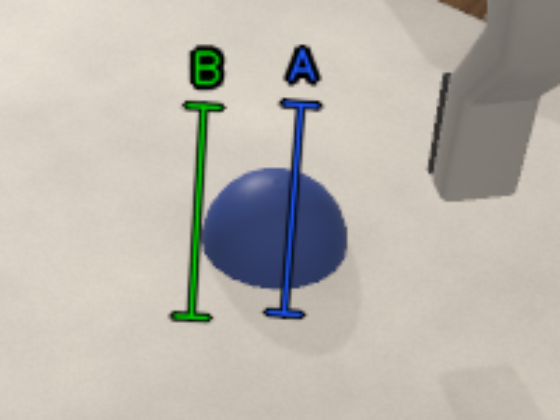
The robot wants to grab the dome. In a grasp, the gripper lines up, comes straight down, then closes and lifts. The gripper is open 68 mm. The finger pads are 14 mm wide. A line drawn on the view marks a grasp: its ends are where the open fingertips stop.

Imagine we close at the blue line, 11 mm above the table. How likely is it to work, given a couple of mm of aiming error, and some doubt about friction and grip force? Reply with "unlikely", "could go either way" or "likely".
unlikely
